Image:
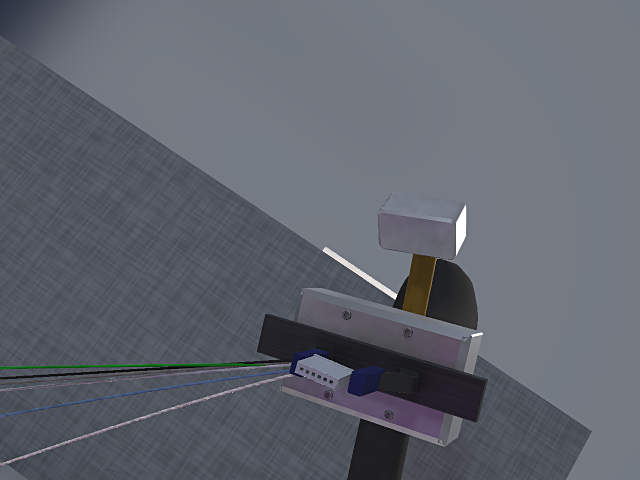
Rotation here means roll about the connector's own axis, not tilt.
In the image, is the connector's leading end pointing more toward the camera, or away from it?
toward
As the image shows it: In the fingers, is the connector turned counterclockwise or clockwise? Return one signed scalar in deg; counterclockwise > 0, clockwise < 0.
-5
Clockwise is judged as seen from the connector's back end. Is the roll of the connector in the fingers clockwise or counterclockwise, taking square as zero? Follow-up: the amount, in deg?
counterclockwise, 5°
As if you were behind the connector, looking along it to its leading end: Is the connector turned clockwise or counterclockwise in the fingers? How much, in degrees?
counterclockwise, 5°
